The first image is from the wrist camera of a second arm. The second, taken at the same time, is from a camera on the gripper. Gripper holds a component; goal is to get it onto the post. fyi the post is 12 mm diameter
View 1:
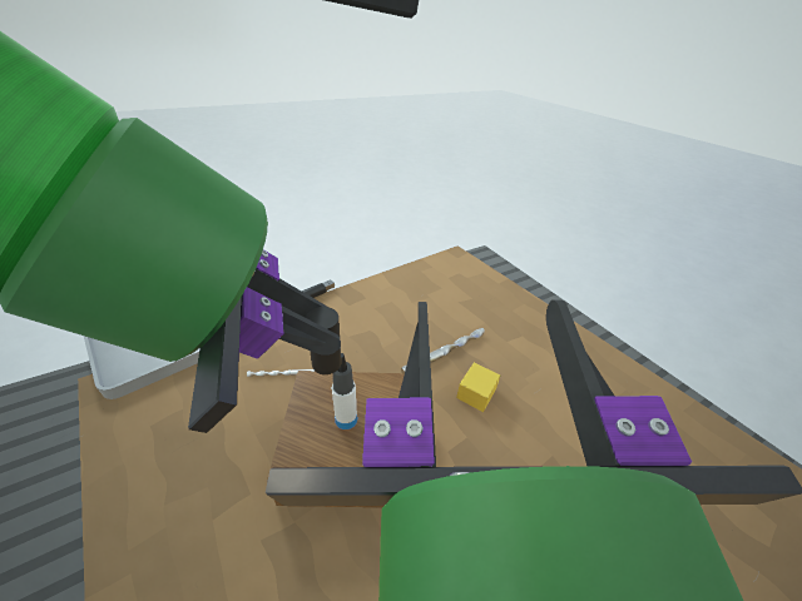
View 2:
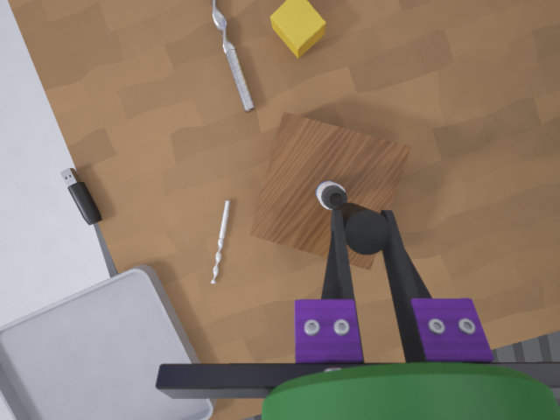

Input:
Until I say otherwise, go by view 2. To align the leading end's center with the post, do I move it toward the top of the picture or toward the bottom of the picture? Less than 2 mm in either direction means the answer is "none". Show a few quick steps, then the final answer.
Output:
Leading end at [348, 219], post at [338, 201]
Gap along the axis ≈ 0.5 mm
Pushed straight on, it lands at [348, 219]
Its miss has a component of 18.4 px toward the bottom of the picture
Scale that way ≈ 2.26 px/mm
Offset = 18.4 / 2.26 = 8.1 mm
Answer: Up
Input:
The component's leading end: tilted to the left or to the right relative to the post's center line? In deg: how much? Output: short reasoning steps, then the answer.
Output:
Leading end at [348, 219]
30 mm back along its center line: [364, 230]
If it were straight, that would be at [360, 232]
The difference has a component of 4.3 px to the right
At about 2.9 px/mm, that's 4.3 / 2.9 = 1.5 mm
Its rear end leans asin(1.5 / 30) = 3° that way, so its leading end points to the left
Answer: Left, 3 degrees
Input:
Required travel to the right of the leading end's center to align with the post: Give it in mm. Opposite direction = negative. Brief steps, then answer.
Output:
Leading end at [348, 219], post at [338, 201]
Gap along the axis ≈ 0.5 mm
Pushed straight on, it lands at [348, 219]
Its miss has a component of 10.4 px to the right
Scale that way ≈ 2.3 px/mm
Offset = 10.4 / 2.3 = 4.5 mm
Answer: -4.5
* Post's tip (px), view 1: [340, 355]
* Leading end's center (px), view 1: [326, 363]
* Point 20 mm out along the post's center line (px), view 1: [338, 328]
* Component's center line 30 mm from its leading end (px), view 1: [322, 323]
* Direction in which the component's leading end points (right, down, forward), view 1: [-0.07, 0.75, 0.66]
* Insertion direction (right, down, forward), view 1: [-0.05, 0.78, 0.63]
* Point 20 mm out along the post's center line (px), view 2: [344, 205]
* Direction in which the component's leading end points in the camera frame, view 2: [0.02, -0.10, 0.99]
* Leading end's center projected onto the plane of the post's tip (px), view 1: [326, 364]
